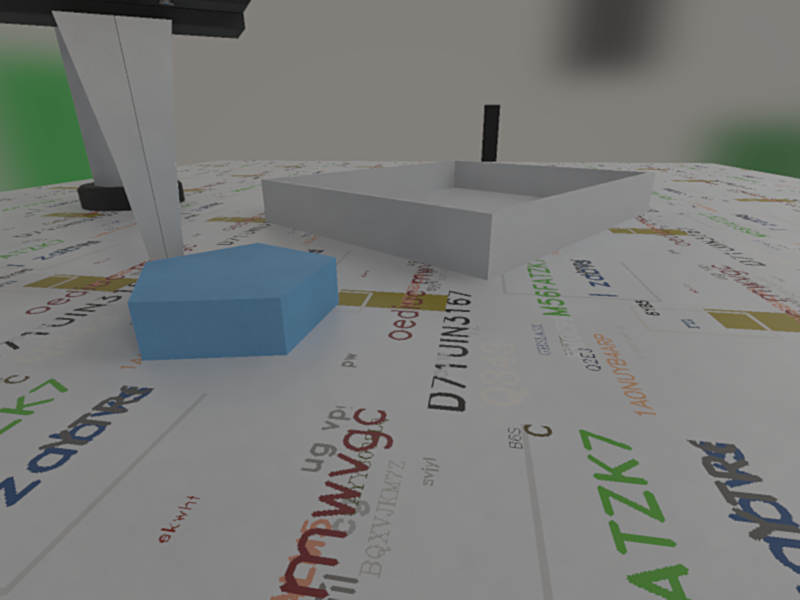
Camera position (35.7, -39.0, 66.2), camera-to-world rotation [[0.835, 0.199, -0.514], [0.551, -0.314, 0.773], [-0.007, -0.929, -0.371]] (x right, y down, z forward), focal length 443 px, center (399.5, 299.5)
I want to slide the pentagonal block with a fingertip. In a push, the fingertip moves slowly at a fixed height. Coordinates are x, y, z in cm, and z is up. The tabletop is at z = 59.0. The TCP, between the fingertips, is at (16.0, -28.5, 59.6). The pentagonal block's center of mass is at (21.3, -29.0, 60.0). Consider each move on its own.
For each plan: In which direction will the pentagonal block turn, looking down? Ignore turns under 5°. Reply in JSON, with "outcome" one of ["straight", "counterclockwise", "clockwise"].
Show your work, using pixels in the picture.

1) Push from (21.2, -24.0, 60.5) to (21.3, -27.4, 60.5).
Center of mass: (237, 294)
Path: (322, 251) to (266, 271)
The line of the push goes through the center of mass.
That leaves almost no lever to turn it.
Answer: {"outcome": "straight"}

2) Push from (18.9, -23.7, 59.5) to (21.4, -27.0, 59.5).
Center of mass: (237, 294)
Path: (293, 263) to (278, 291)
Looking along the push, its line passes 1.3 cm left of the center of mass.
Pushing on the left turns it clockwise.
Answer: {"outcome": "clockwise"}
